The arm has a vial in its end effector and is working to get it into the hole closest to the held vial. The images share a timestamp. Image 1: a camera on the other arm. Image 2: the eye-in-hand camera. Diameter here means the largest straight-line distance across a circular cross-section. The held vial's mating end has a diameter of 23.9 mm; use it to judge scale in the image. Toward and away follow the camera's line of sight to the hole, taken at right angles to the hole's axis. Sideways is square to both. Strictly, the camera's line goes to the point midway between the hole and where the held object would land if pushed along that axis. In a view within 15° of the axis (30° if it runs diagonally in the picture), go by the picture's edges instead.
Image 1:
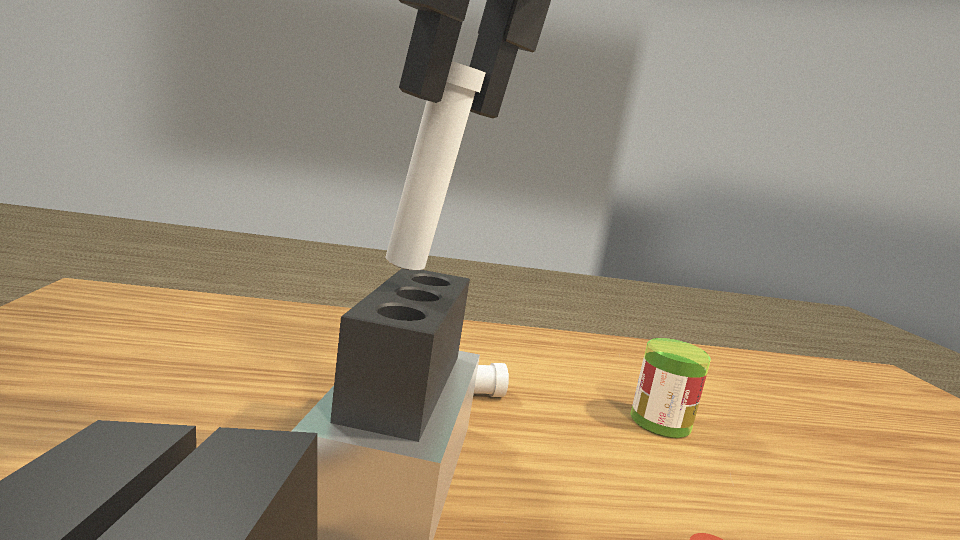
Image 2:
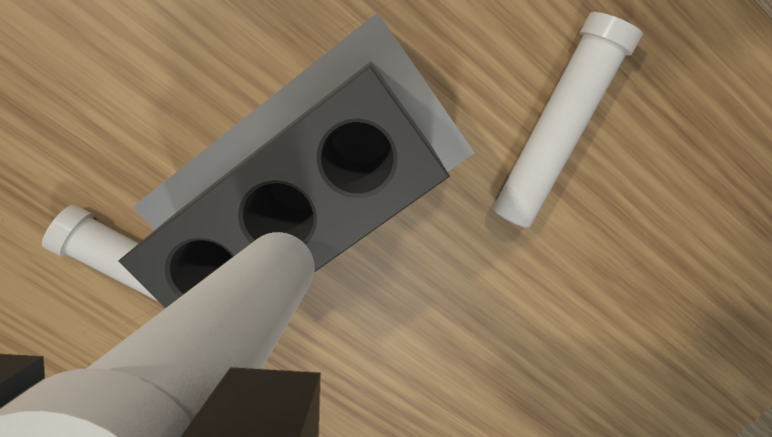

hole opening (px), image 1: (418, 293)
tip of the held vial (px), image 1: (405, 263)
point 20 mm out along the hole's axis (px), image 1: (422, 260)
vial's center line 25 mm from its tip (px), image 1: (415, 223)
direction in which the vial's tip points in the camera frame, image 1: [-0.29, 0.91, 0.29]
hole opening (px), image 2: (277, 218)
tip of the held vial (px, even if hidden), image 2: (279, 266)
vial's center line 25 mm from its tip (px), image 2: (260, 289)
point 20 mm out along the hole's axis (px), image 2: (266, 237)
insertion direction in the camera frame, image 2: [-0.02, -0.31, 0.95]
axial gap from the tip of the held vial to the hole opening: 16 mm
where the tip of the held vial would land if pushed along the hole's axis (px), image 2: (287, 249)
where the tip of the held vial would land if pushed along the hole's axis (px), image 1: (401, 288)
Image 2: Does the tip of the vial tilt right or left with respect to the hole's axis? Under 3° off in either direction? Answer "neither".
right
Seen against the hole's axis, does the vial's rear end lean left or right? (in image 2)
left
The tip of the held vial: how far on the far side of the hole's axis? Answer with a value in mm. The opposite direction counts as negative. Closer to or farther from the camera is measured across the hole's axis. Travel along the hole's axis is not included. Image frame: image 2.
+9
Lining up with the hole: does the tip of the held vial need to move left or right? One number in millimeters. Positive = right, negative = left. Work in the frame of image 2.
-8
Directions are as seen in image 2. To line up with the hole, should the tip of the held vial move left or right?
left
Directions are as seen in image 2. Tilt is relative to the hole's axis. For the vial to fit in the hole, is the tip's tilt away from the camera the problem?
Yes
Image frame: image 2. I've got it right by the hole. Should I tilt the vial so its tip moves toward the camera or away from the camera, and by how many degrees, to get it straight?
Tip toward the camera, 6°
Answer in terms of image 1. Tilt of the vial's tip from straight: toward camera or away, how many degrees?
Away, 5°
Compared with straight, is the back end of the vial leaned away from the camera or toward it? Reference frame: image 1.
Toward the camera
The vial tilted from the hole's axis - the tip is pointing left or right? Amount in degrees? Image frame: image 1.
8° left
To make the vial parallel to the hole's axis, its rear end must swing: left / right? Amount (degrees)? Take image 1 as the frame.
8° left
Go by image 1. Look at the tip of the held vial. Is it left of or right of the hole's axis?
left
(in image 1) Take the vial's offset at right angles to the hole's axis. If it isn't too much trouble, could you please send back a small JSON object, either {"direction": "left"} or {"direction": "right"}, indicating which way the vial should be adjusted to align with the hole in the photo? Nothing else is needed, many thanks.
{"direction": "right"}
